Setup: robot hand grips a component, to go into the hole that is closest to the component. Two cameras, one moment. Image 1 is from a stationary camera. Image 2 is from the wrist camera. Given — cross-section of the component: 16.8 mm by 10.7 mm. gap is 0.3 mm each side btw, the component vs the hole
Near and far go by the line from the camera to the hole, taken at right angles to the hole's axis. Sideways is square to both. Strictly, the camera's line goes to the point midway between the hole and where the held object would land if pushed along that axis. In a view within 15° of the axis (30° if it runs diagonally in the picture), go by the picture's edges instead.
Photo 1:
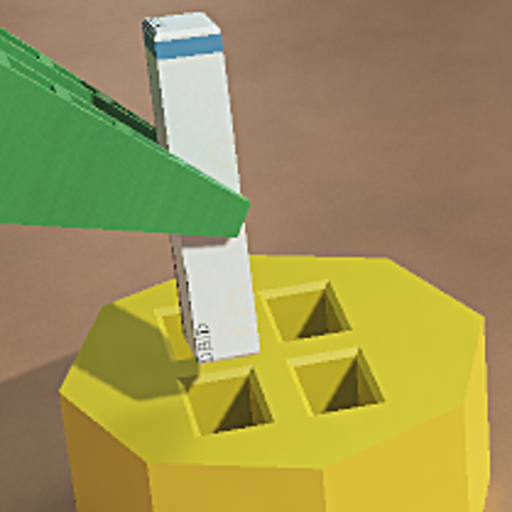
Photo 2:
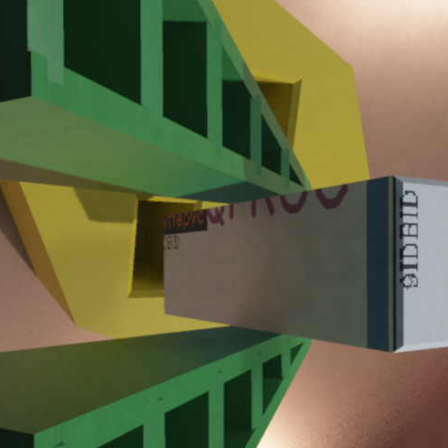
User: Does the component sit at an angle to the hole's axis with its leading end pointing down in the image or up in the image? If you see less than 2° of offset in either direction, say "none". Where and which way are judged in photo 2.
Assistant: down
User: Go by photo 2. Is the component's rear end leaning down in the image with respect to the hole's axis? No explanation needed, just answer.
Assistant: no
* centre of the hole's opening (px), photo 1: (224, 400)
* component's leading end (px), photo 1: (221, 346)
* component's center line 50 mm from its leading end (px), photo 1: (184, 58)
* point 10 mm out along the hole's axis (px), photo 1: (219, 351)
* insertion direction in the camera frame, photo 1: [0.03, 0.86, 0.51]
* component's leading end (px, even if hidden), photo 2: (190, 265)
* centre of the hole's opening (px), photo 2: (165, 247)
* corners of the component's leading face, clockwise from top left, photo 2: (166, 220), (213, 222), (214, 307), (166, 309)
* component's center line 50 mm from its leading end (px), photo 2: (392, 264)
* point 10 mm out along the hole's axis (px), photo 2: (186, 259)
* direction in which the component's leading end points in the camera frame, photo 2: [-0.55, -0.01, 0.84]
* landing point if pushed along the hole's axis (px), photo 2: (166, 251)
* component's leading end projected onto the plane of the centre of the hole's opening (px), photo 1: (227, 402)
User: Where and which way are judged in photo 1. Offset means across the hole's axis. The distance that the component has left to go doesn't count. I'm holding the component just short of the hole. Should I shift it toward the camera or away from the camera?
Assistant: I should shift it away from the camera.
